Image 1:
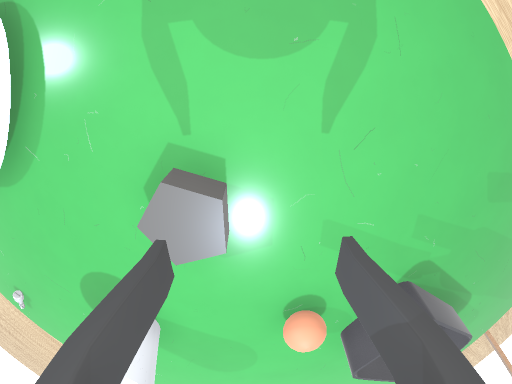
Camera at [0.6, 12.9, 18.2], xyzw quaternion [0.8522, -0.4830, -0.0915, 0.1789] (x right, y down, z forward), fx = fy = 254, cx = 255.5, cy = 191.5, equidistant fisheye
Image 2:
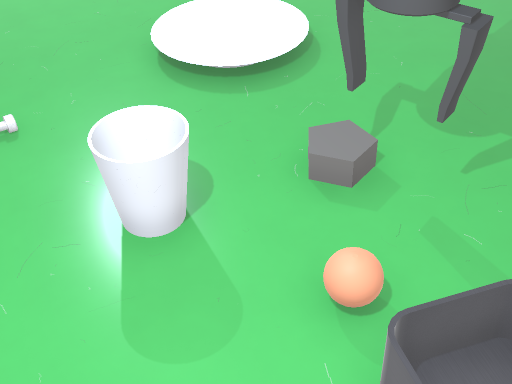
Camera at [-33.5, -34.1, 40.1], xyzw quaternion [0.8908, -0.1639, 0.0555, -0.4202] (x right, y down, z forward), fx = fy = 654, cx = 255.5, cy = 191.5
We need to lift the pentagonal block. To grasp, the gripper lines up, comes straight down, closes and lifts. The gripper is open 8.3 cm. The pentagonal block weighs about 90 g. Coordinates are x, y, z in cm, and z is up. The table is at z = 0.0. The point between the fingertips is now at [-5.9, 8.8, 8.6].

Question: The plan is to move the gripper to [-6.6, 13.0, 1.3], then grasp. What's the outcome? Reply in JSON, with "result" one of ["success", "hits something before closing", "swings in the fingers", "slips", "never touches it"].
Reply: {"result": "slips"}

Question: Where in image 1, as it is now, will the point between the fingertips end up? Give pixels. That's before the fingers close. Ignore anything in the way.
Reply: [197, 178]

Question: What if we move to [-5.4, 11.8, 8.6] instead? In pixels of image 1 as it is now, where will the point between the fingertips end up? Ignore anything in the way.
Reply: [201, 226]

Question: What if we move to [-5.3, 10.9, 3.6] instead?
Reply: [229, 189]

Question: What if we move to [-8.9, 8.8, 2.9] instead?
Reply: [231, 239]

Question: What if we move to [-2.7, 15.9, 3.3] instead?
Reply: [178, 113]

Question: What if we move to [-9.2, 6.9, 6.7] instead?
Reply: [252, 288]

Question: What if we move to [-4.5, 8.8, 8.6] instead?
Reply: [269, 240]

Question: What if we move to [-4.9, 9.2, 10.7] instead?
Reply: [258, 273]
